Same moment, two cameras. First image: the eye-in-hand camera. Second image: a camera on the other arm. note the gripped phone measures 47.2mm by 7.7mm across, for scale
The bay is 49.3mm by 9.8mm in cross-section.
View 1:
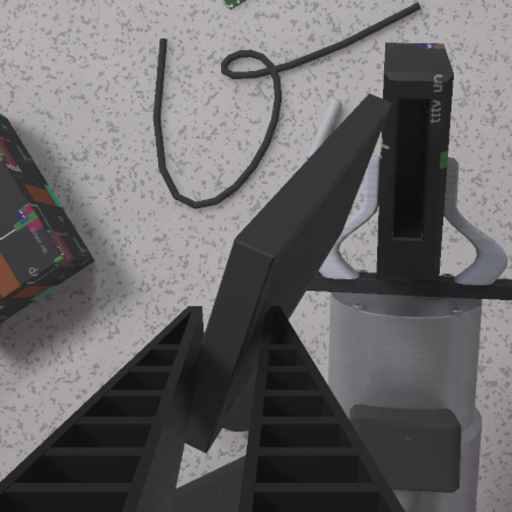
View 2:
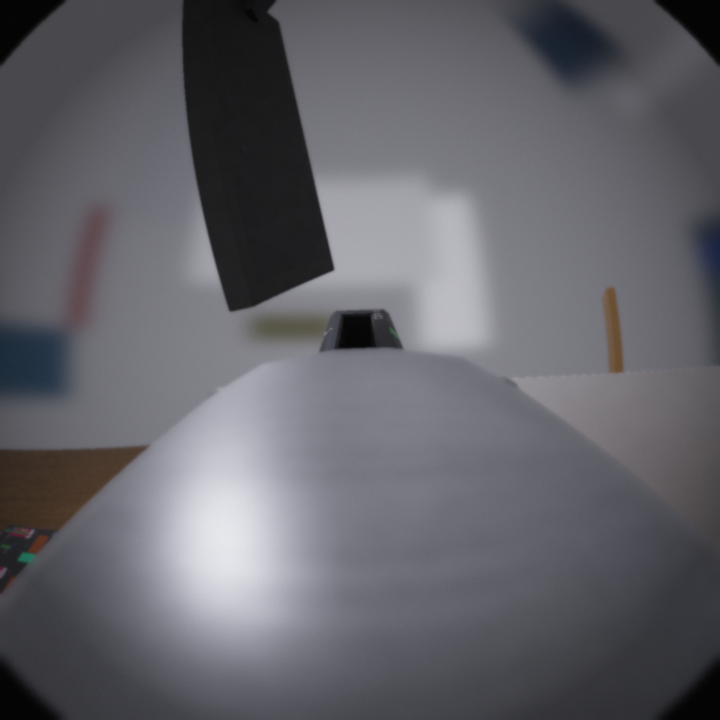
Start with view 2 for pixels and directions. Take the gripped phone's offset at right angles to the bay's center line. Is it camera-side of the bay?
No.
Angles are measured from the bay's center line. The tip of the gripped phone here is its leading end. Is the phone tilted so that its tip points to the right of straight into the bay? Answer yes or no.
yes
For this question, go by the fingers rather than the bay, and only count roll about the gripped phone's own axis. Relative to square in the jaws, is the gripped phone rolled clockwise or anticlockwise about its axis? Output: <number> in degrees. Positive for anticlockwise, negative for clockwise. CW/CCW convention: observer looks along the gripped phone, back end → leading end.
-19
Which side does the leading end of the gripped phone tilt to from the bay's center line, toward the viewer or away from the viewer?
toward
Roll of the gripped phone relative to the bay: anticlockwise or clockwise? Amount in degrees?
clockwise, 18 deg
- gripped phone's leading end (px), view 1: [355, 164]
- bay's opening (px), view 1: [410, 172]
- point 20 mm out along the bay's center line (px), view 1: [411, 192]
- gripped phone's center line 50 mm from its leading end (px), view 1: [314, 221]
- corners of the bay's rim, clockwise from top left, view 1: [399, 100], [429, 101], [421, 239], [392, 237]
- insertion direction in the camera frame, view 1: [0.10, -0.38, 0.92]
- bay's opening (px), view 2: [357, 336]
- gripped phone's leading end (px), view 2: [292, 286]
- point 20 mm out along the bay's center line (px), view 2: [354, 263]
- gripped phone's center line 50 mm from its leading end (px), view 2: [256, 130]
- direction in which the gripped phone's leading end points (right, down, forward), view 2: [0.20, 0.90, 0.38]
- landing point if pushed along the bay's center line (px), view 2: [297, 331]
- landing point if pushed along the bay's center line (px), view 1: [357, 151]
